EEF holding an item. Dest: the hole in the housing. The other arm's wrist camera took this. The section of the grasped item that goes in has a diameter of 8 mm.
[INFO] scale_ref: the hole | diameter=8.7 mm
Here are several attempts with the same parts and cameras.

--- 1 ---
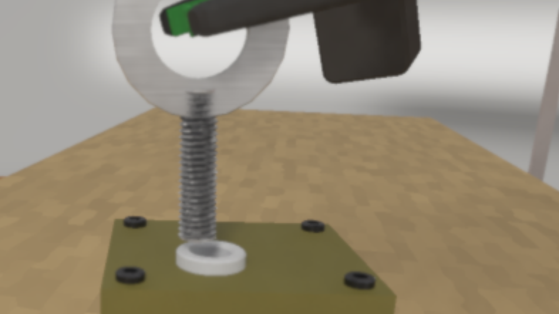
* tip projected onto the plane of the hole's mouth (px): (196, 251)
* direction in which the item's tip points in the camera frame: [0.01, 0.96, 0.28]

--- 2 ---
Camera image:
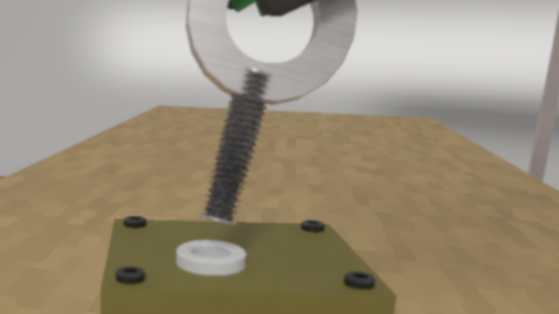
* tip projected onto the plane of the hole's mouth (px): (215, 257)
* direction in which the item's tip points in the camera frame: [-0.25, 0.97, 0.05]

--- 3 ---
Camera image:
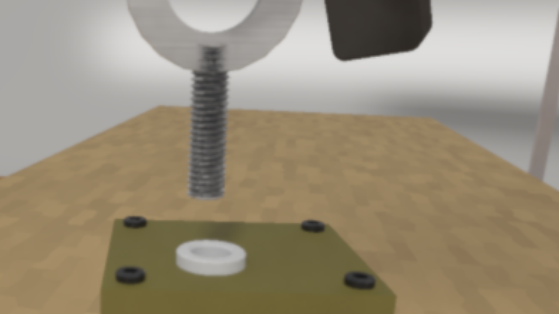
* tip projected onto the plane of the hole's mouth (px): (203, 249)
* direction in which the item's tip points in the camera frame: [-0.01, 0.95, 0.32]

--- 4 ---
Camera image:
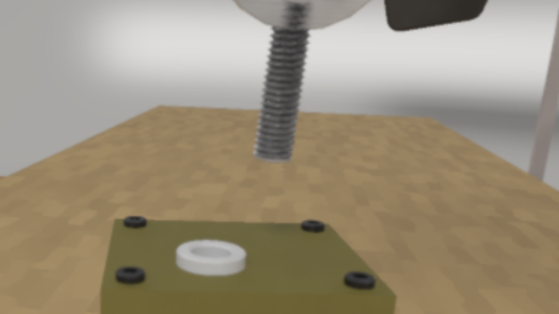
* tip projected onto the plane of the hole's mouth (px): (264, 252)
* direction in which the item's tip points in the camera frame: [-0.07, 0.92, 0.39]

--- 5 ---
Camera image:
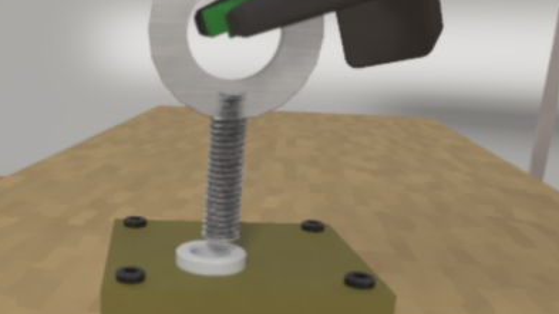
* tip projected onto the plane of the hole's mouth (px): (219, 249)
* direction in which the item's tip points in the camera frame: [-0.03, 0.95, 0.30]
